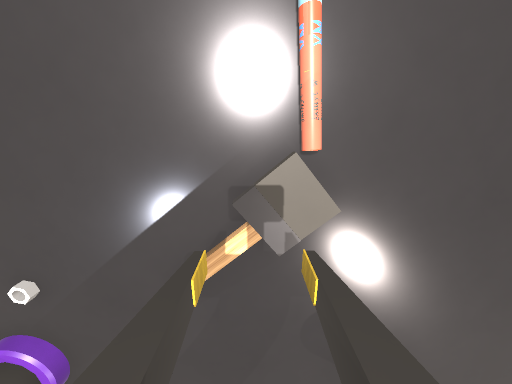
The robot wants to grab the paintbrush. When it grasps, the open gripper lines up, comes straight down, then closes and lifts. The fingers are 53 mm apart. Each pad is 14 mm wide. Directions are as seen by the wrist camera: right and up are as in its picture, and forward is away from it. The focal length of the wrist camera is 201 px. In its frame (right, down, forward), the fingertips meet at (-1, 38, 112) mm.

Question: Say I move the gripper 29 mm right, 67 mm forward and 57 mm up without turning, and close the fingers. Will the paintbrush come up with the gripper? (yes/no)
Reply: no
